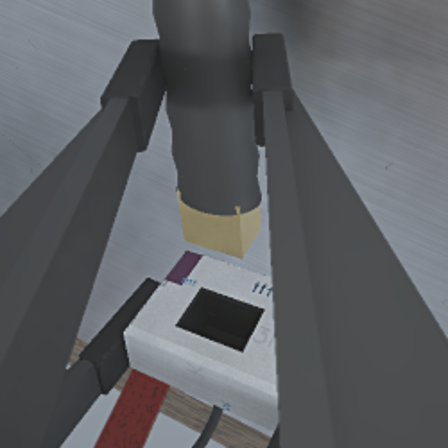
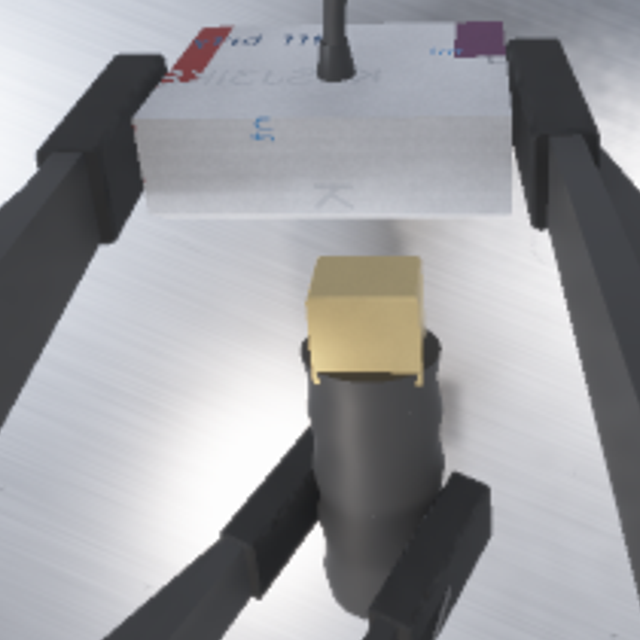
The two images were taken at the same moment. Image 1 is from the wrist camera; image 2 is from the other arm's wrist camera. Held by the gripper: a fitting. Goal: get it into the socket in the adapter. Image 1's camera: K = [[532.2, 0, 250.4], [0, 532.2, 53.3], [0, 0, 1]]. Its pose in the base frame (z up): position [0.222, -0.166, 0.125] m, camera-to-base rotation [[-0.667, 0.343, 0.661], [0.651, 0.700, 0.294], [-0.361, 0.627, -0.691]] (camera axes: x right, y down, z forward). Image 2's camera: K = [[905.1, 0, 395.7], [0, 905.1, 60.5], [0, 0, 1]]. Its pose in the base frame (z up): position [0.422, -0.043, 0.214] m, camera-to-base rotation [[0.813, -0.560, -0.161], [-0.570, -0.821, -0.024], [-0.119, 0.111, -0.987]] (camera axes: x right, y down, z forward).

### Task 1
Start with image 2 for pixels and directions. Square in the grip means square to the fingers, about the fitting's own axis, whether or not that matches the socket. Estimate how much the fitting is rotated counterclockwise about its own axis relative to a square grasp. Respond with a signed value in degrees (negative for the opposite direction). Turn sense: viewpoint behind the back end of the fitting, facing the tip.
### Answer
-25.4
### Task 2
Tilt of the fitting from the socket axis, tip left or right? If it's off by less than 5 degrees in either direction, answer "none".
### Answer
none
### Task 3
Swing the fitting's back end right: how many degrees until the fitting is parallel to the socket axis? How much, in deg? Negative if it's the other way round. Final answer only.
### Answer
0.0
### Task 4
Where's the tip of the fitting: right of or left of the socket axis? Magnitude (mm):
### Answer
2 mm right
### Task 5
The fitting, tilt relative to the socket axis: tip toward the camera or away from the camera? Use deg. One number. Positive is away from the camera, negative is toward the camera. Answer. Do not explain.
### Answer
0.0
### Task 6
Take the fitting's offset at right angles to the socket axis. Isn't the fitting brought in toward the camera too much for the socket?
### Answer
No
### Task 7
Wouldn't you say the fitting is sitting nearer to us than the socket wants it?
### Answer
No
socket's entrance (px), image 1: (220, 317)
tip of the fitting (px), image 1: (222, 236)
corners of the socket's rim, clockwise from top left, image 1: (202, 289), (261, 310), (241, 349), (178, 324)
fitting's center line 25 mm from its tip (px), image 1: (216, 173)
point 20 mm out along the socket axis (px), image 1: (215, 272)
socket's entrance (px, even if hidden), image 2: (344, 173)
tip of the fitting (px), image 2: (365, 275)
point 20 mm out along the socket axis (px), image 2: (351, 268)
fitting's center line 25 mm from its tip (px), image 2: (372, 377)
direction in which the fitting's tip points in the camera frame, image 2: [-0.05, -0.92, -0.38]
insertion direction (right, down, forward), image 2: [-0.05, -0.92, -0.38]
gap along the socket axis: 28 mm
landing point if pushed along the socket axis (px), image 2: (356, 150)
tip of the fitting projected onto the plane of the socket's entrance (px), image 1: (229, 297)
